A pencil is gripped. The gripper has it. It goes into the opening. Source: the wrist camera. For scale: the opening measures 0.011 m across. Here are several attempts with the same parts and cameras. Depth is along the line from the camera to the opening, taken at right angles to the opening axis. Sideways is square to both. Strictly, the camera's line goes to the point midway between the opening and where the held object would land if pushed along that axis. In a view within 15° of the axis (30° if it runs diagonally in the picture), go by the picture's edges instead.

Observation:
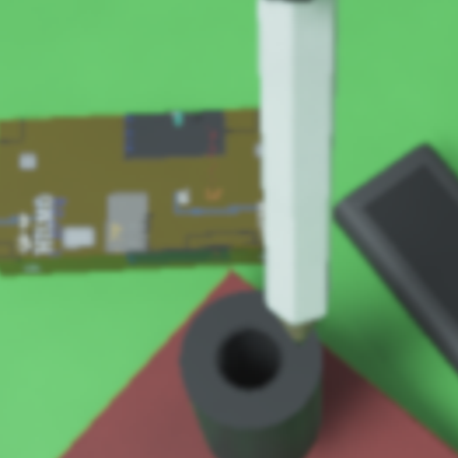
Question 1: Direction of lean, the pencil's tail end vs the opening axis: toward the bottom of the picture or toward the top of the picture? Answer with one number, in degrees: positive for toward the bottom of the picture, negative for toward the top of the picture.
-16

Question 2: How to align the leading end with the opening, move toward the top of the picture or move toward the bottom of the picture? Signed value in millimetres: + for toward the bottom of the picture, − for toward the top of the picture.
-0.6
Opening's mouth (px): [250, 357]
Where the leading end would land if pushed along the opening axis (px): [300, 361]

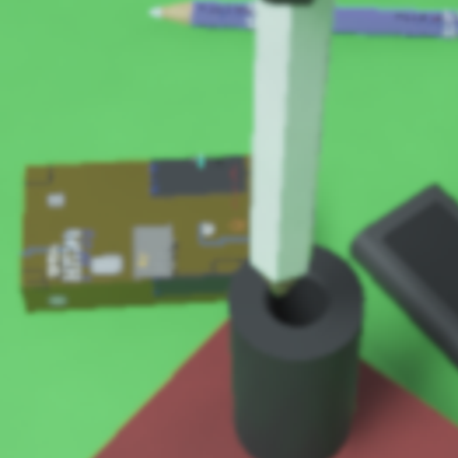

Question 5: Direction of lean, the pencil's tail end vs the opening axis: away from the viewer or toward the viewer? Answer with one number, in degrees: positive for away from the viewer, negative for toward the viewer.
-3

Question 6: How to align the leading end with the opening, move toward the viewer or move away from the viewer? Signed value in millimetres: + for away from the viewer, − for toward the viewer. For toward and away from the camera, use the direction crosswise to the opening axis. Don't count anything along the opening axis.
6.3
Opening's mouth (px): [297, 298]
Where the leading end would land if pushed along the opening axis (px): [278, 328]

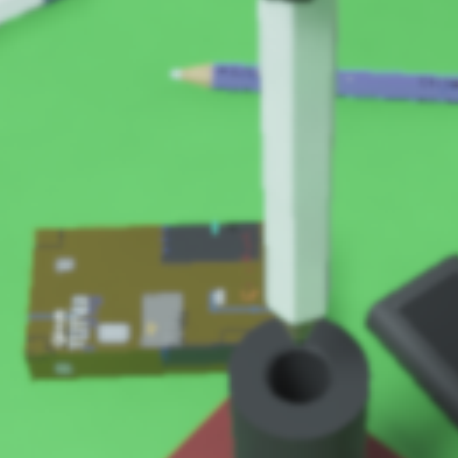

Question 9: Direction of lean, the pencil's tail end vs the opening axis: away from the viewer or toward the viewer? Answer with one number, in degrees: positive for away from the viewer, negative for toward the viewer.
0

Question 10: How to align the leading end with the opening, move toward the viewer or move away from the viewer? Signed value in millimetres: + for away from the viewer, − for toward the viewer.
0.0
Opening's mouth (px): [299, 374]
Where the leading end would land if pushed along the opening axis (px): [299, 374]

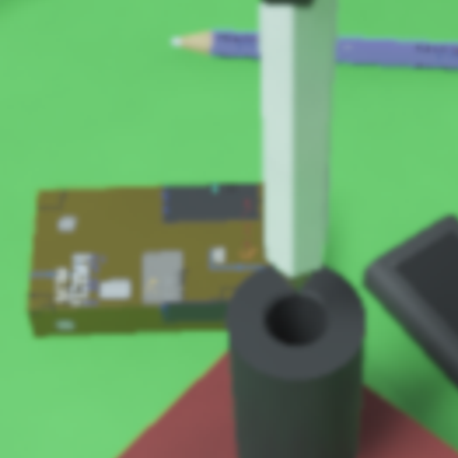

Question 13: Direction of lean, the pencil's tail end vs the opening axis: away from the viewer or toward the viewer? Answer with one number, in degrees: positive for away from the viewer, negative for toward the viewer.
-6

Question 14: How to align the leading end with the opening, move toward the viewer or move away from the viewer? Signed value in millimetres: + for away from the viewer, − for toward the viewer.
0.0
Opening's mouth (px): [296, 317]
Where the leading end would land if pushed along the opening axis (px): [296, 317]

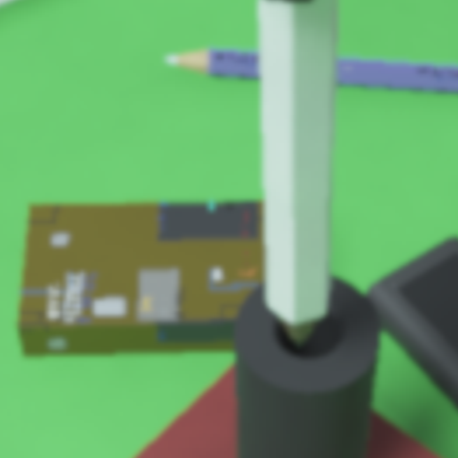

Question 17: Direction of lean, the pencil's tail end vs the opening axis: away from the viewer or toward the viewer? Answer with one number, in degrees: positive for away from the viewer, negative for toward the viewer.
-2

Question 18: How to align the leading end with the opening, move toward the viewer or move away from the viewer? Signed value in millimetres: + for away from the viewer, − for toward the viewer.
3.9
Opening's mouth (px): [308, 329]
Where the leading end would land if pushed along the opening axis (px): [299, 347]

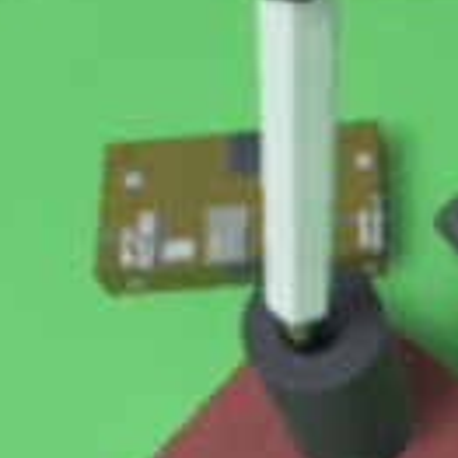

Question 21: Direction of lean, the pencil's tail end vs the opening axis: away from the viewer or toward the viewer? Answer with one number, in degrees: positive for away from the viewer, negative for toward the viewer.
4

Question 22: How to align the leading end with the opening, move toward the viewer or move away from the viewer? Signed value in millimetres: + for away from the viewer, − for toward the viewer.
3.2
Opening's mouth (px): [311, 322]
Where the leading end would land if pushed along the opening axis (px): [300, 346]
